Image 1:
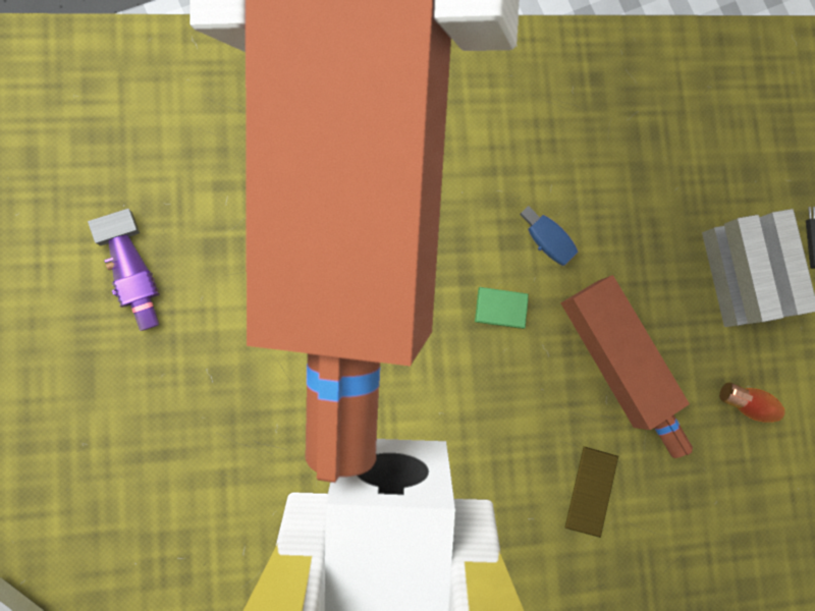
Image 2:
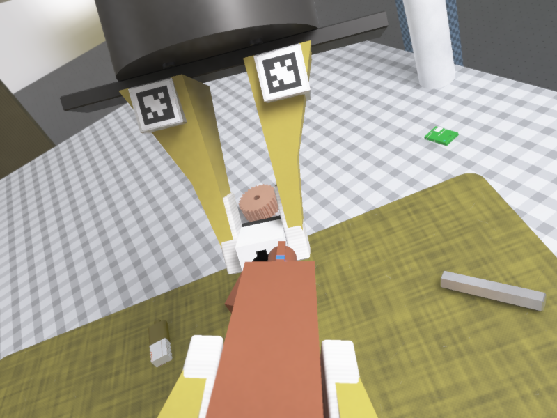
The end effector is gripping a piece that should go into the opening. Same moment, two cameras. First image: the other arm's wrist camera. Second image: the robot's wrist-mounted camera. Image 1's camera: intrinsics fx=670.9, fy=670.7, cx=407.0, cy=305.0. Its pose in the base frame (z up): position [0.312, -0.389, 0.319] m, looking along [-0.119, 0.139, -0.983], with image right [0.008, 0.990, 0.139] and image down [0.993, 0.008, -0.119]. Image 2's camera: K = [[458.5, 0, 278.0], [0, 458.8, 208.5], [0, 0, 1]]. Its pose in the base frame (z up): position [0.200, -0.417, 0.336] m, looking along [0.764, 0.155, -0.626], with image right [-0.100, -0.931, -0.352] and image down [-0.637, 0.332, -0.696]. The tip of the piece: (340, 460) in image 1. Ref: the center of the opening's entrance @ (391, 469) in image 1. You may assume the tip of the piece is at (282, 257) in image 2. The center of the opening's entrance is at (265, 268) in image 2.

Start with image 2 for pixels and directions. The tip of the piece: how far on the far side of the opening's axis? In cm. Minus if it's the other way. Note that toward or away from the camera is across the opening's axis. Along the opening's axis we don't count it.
-0.72

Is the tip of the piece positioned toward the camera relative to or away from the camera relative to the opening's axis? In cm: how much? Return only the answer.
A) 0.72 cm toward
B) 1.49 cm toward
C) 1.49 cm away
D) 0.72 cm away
A

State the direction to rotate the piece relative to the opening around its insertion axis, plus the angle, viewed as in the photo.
counterclockwise, 12°

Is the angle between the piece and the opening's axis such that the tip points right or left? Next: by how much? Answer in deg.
Right, 1°
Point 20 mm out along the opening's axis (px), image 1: (396, 355)
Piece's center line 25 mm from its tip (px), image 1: (345, 307)
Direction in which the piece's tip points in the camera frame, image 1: [-0.06, 0.97, 0.25]
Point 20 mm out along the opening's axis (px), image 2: (262, 293)
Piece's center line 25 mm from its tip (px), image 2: (279, 290)
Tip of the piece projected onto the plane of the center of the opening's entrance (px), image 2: (282, 253)
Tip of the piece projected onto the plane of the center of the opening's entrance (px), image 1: (340, 482)
